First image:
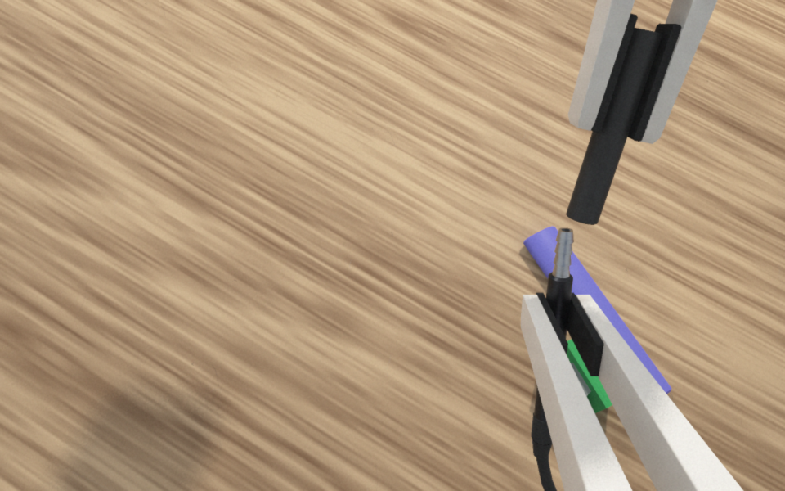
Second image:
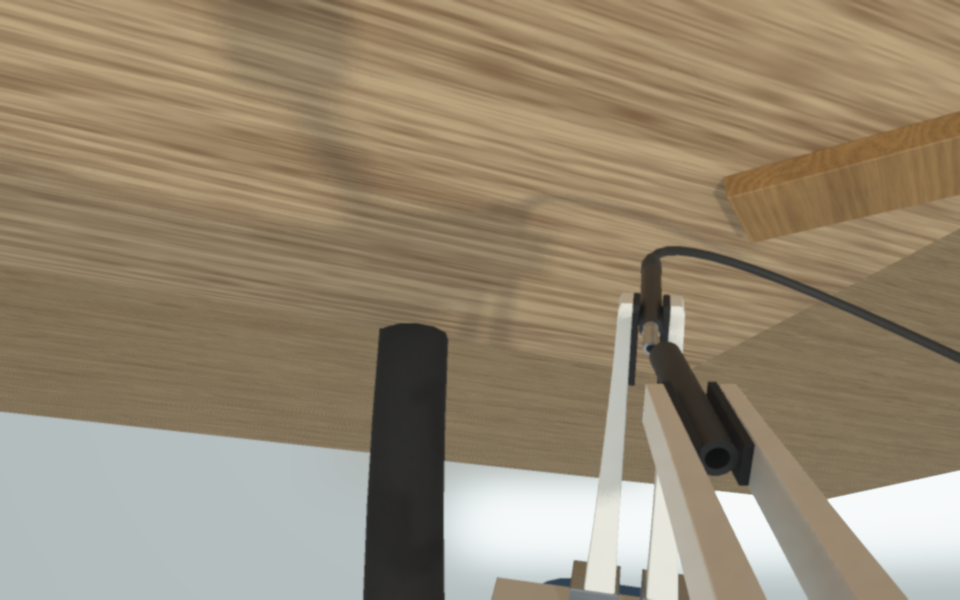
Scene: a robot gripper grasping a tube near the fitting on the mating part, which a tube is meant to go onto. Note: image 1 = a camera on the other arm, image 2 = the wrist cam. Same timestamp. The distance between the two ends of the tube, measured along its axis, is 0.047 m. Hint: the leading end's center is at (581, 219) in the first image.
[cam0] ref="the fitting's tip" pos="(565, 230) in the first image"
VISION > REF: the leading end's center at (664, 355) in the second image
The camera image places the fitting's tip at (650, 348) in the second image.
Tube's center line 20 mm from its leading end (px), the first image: (606, 144)
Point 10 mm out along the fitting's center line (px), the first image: (570, 193)
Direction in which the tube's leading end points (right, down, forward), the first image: [-0.20, 0.92, 0.34]
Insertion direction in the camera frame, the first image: [0.00, 0.93, 0.37]
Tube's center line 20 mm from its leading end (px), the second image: (684, 392)
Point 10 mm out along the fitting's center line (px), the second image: (650, 366)
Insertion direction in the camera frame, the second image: [0.21, -0.37, 0.90]
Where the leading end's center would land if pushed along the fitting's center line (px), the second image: (664, 350)
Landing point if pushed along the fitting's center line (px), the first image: (580, 230)
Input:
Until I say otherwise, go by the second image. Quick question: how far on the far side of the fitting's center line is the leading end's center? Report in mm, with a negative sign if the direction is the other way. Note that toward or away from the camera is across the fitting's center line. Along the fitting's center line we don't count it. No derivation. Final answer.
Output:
0
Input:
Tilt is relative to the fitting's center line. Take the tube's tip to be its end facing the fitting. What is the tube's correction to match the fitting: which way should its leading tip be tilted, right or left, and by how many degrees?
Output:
Right, 12 degrees
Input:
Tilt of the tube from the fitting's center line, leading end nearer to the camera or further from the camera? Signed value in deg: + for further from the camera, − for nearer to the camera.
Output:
0
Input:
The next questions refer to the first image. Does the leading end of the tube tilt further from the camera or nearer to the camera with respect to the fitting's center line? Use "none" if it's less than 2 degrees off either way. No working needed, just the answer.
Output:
Nearer
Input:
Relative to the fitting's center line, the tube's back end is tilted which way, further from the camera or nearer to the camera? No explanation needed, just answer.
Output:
Further
